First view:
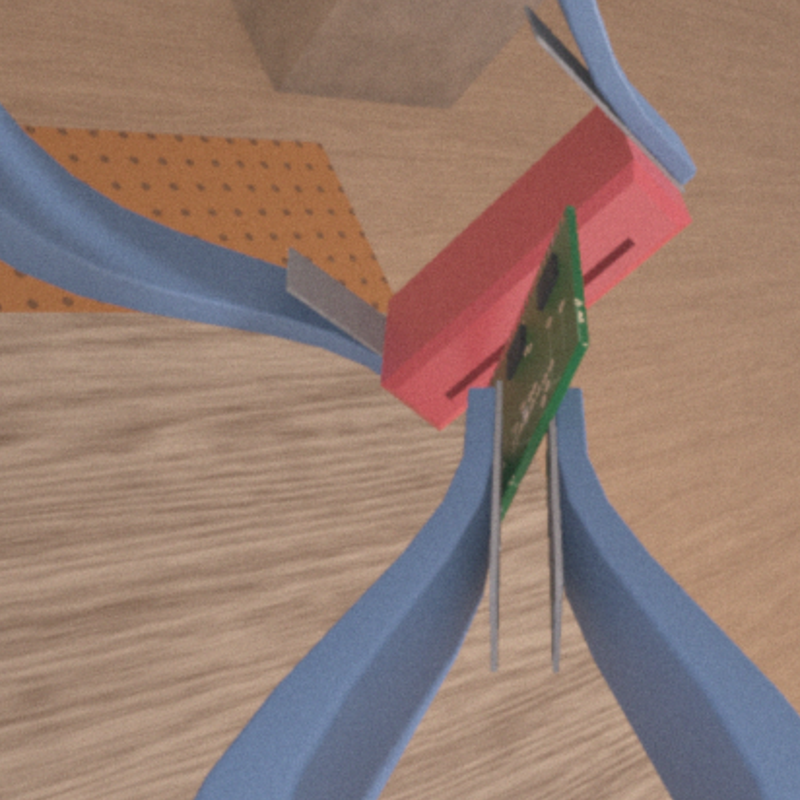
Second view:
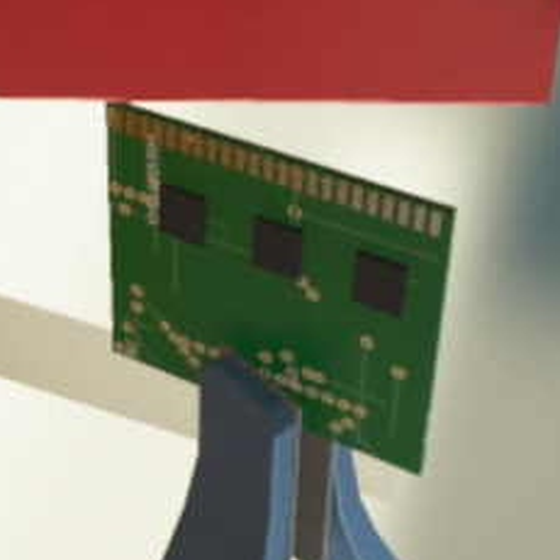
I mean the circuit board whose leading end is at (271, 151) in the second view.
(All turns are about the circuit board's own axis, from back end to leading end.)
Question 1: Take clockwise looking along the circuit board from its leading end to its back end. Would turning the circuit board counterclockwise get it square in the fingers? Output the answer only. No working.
No
